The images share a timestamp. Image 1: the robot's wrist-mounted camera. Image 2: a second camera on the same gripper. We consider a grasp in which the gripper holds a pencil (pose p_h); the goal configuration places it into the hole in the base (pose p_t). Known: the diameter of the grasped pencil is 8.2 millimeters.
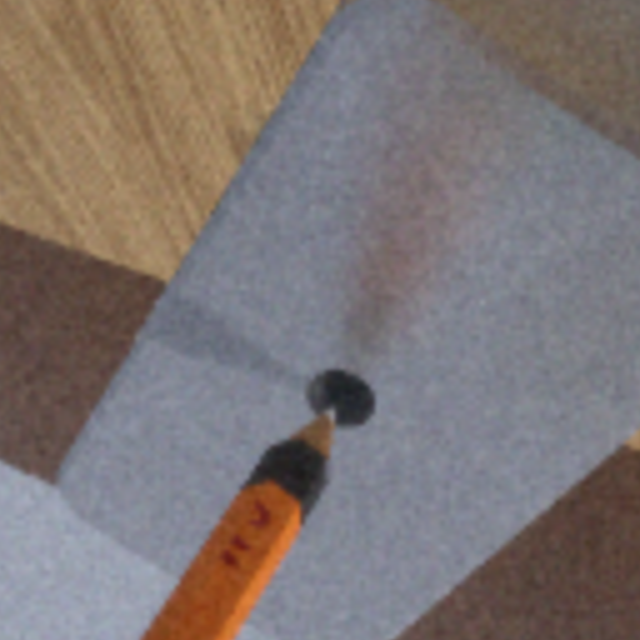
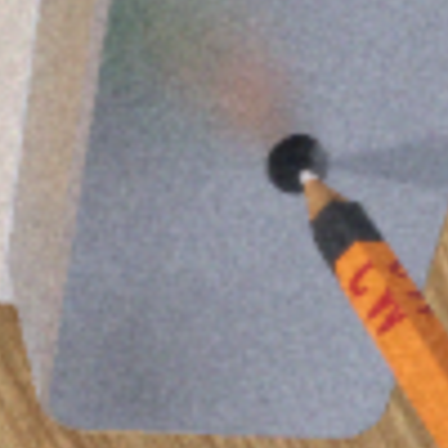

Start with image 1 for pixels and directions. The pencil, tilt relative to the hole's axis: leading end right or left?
Right
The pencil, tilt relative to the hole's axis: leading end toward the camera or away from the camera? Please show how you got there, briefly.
If it were straight, the pencil would be seen about 42° from end-on
It's seen about 36° from end-on
Its back end leans 42 - 36 = 6° toward the camera, so its leading end points away from the camera
=> Away
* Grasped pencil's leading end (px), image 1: (332, 411)
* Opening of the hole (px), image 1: (340, 399)
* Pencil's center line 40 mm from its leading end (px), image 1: (209, 606)
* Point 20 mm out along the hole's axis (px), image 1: (288, 506)
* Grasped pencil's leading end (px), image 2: (305, 173)
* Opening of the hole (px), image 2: (298, 164)
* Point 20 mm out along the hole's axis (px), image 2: (341, 232)
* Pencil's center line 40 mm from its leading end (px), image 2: (421, 354)
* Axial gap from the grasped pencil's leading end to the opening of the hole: 2.5 mm
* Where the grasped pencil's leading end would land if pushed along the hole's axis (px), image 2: (299, 165)
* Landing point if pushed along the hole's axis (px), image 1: (338, 398)
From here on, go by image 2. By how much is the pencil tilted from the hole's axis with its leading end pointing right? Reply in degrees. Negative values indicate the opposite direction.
-3
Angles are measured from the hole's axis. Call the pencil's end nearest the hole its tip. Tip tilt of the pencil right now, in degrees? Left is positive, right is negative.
+3°
